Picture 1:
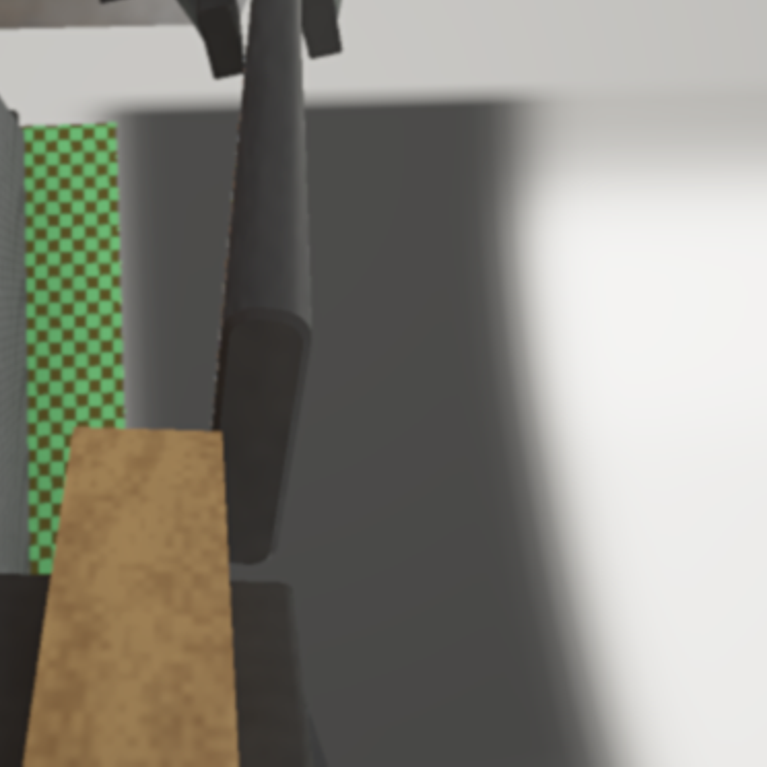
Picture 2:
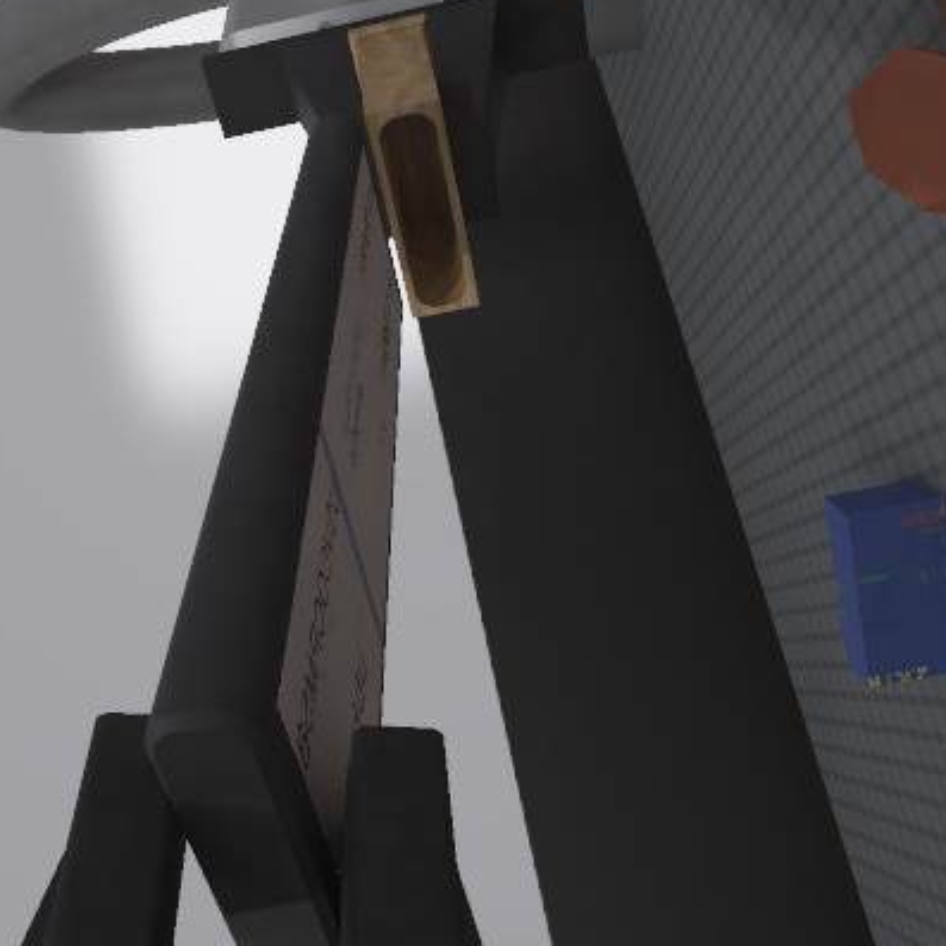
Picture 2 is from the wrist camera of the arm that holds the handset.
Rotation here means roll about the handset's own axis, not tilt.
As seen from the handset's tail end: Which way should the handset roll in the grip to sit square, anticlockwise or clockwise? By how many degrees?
17 deg clockwise
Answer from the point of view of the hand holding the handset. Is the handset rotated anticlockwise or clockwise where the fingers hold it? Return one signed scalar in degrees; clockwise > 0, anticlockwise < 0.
-17
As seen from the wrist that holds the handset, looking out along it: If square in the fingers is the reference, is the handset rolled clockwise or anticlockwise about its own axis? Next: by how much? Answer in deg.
17 deg anticlockwise
